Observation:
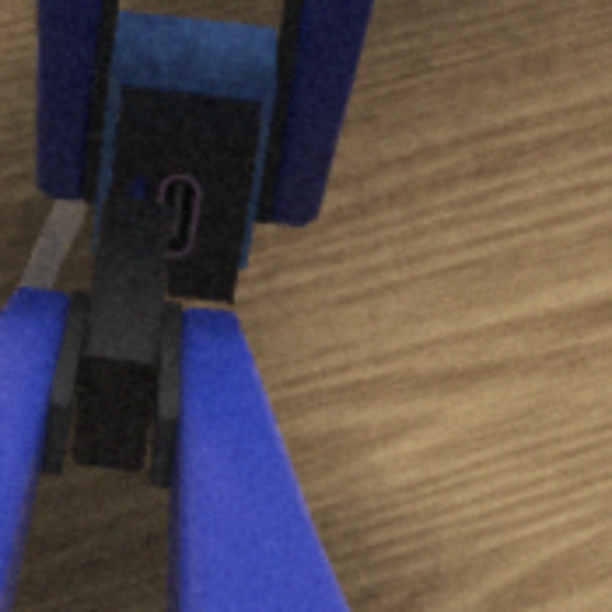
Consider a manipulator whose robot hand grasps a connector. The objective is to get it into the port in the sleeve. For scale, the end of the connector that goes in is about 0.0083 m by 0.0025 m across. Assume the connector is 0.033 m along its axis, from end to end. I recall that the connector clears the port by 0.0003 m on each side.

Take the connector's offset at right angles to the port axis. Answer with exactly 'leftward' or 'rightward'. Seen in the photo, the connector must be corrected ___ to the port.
rightward

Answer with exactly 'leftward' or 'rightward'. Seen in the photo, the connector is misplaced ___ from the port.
leftward

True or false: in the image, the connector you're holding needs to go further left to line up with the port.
False

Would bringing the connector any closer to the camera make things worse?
Yes
